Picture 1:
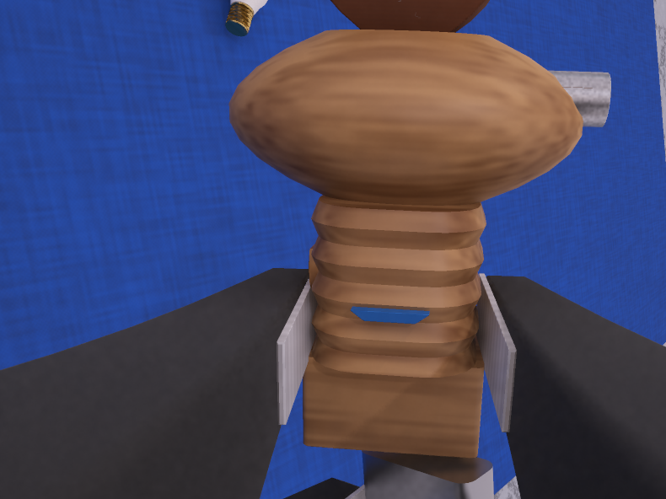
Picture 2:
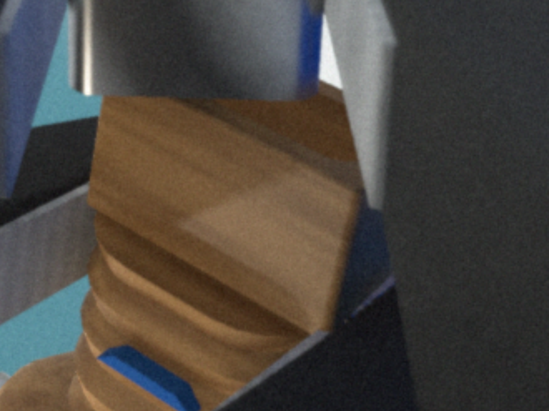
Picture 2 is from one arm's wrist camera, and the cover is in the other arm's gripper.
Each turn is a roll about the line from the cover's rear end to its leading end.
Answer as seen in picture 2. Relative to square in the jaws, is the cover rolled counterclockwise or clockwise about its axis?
counterclockwise
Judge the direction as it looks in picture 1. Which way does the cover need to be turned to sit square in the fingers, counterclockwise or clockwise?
counterclockwise
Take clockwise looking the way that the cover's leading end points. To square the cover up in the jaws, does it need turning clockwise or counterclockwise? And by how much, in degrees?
4.6° counterclockwise
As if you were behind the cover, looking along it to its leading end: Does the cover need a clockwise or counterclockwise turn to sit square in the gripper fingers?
counterclockwise
